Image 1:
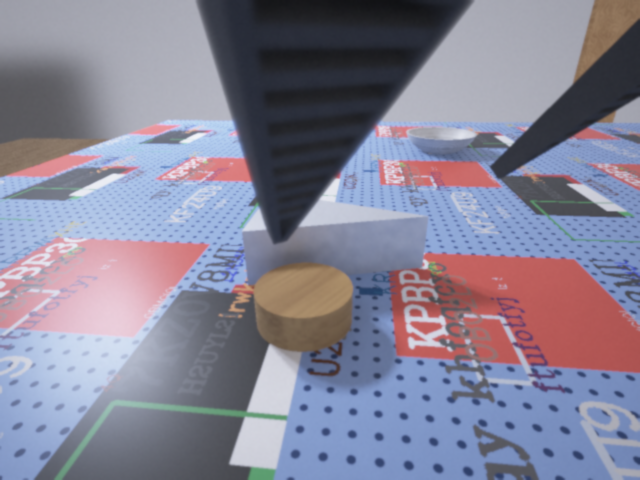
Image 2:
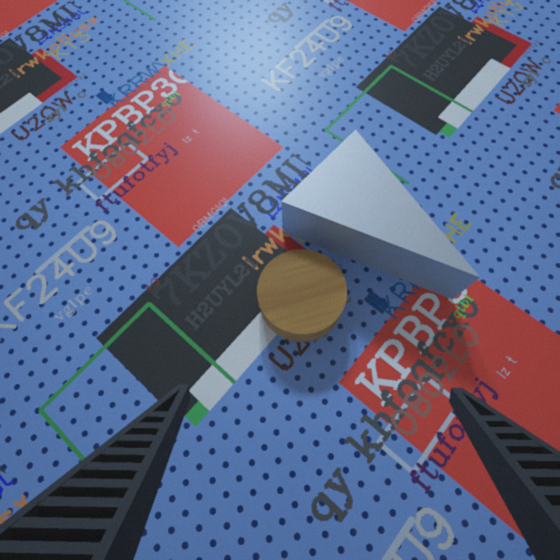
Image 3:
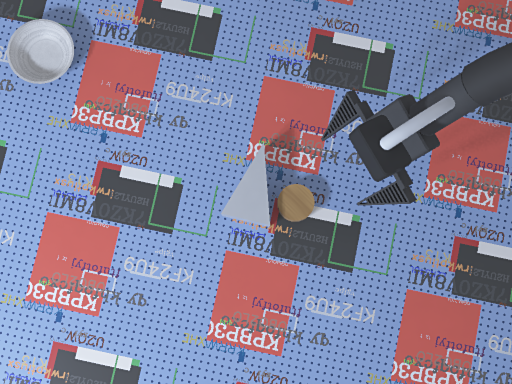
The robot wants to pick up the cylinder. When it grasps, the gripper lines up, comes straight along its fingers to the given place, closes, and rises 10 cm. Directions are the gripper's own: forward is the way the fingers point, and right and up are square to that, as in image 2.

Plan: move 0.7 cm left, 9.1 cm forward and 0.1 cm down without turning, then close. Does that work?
Yes
